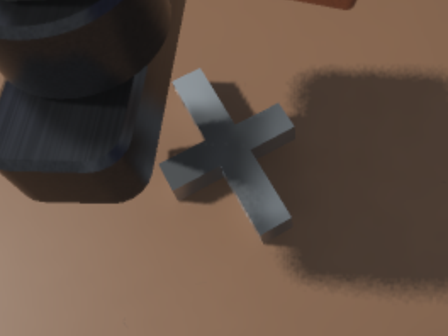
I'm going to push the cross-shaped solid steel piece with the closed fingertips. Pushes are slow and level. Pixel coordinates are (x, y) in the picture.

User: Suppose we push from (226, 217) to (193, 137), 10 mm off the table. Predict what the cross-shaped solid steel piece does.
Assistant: It slides, and turns clockwise by about 35° (seen from above).
